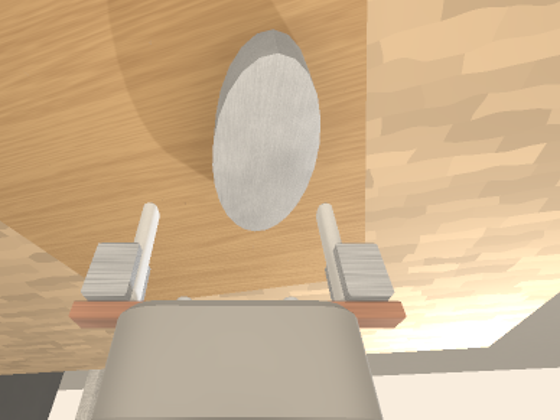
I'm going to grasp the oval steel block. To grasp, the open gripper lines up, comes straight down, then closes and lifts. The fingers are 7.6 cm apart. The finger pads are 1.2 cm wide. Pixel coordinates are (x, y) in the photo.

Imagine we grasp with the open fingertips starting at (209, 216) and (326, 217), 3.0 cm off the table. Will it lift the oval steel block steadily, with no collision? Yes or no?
No
